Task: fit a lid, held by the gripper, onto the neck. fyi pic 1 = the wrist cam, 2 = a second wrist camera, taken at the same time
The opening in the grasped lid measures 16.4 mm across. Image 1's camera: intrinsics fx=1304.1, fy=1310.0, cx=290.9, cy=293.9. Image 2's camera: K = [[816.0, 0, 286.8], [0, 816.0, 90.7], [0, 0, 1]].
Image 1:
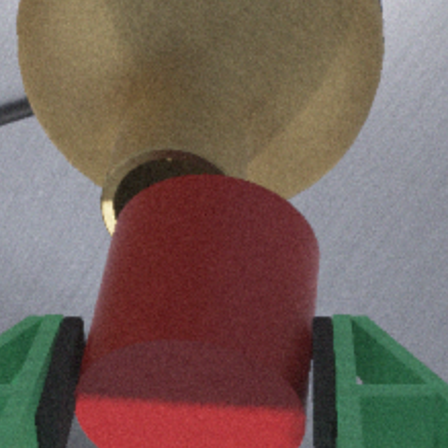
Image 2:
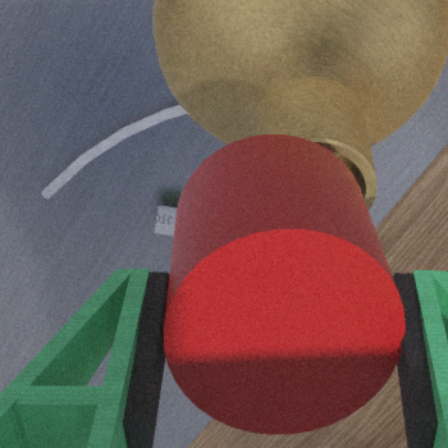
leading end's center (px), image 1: x=216, y=250
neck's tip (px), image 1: x=171, y=210
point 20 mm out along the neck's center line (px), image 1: x=151, y=319
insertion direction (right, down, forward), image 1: [0.02, -0.56, 0.83]
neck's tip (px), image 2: x=314, y=191
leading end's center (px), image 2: x=271, y=220
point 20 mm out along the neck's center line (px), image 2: x=323, y=319
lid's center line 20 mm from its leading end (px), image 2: x=284, y=326
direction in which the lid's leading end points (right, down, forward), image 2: [-0.08, -0.33, 0.94]
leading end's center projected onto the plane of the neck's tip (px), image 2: x=271, y=185
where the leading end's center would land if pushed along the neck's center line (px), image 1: x=220, y=218

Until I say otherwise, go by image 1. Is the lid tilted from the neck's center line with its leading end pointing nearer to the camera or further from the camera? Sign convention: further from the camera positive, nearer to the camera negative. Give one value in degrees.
-13

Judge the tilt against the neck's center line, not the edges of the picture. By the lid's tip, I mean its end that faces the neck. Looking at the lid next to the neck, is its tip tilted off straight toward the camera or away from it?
Its tip is tilted off toward the camera.

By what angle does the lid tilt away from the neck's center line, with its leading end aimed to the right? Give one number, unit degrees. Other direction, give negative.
1

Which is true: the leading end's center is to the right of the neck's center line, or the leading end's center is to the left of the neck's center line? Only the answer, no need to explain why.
right
